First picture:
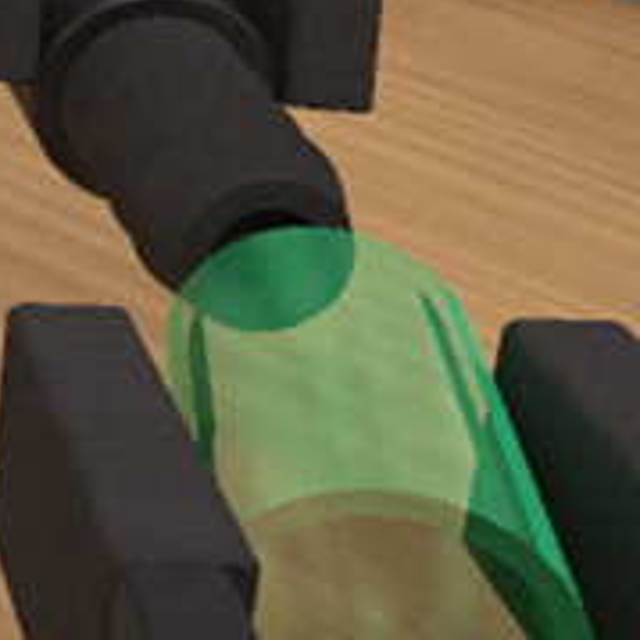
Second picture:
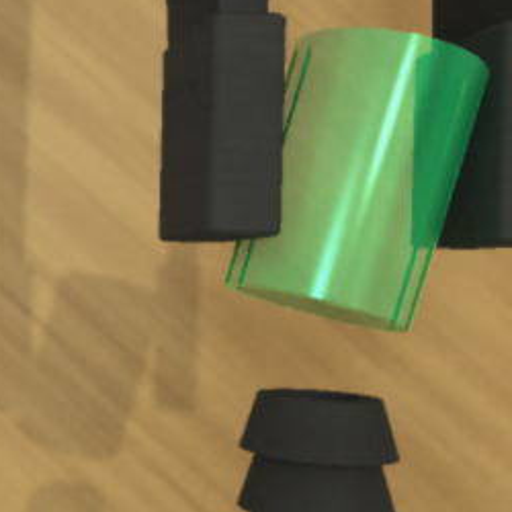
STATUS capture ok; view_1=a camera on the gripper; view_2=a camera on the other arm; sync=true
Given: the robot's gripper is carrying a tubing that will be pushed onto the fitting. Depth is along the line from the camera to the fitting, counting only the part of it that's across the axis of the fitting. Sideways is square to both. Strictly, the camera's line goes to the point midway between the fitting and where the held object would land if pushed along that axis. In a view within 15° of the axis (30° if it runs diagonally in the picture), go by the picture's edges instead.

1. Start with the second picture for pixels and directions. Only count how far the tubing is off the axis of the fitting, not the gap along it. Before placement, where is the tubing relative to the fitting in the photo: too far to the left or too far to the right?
It's too far to the left.
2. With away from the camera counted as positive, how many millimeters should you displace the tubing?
-2 mm
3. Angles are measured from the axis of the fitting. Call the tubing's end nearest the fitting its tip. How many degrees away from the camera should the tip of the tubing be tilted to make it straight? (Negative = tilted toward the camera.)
7°
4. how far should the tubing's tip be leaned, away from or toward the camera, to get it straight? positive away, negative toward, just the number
+7°
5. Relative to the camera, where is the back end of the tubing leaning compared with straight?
Away from the camera
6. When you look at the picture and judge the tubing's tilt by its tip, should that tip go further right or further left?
The tip should go further right.
